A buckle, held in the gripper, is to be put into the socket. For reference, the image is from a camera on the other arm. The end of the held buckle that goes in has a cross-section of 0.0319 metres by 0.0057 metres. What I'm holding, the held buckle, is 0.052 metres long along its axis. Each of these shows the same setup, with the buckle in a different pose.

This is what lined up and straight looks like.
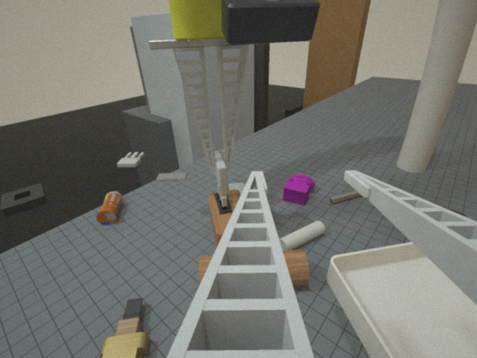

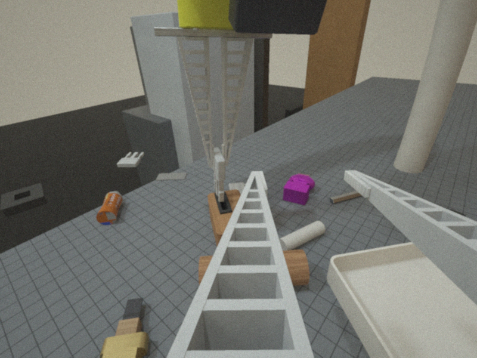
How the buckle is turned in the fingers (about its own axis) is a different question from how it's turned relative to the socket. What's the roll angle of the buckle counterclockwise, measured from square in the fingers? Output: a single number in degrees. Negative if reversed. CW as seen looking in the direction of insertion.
1

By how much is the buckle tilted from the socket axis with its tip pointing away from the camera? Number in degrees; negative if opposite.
-1

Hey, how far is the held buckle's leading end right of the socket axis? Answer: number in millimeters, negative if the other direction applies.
-3.6

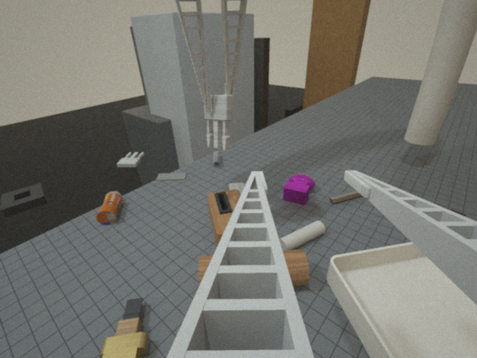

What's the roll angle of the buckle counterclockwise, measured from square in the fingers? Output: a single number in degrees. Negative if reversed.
30

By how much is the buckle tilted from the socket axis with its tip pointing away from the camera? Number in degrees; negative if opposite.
-15

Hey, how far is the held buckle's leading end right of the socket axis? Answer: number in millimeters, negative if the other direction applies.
-0.6

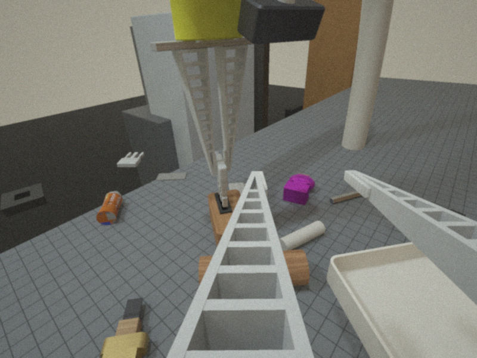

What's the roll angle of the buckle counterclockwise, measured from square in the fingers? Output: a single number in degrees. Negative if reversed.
-19

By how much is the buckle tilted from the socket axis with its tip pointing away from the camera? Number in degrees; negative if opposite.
0

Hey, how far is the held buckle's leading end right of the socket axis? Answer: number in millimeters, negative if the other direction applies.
0.6

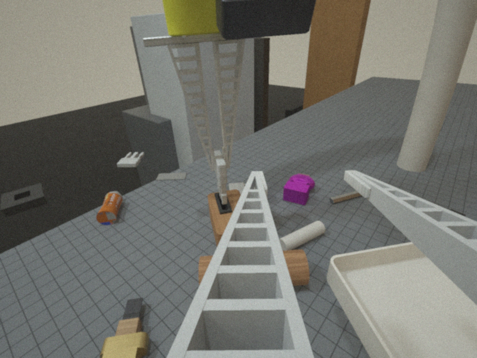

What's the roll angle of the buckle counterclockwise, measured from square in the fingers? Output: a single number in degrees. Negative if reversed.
0

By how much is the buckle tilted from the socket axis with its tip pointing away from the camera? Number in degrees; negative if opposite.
0

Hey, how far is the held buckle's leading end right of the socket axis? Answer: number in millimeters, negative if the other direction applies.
0.1

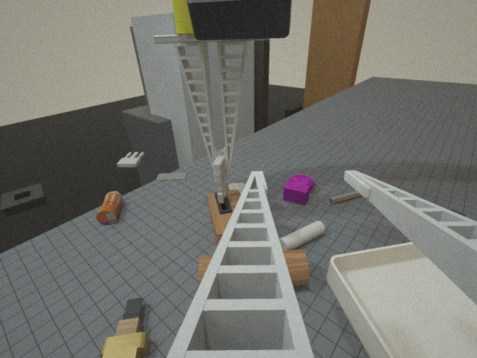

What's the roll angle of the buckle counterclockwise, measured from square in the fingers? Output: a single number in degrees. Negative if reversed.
0

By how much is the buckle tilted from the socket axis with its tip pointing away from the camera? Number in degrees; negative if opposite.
0

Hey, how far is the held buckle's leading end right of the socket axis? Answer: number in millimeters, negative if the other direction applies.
1.8

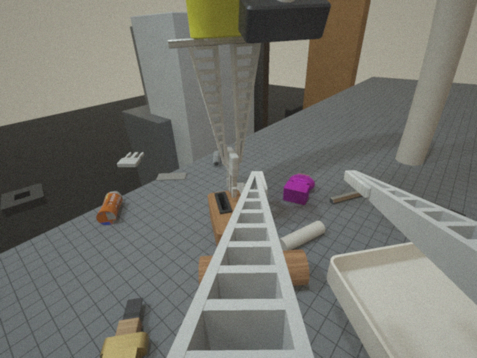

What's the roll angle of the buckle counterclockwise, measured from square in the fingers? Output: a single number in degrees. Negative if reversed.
0

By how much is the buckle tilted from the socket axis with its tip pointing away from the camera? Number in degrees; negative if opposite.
-5

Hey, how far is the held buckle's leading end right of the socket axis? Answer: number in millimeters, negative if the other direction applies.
11.3

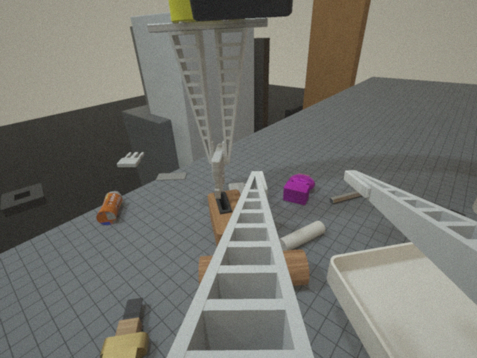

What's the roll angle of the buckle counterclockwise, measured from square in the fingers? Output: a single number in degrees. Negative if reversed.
0

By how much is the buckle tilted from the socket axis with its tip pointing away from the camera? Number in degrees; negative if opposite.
7

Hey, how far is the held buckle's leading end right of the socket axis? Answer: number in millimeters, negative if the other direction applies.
-2.0
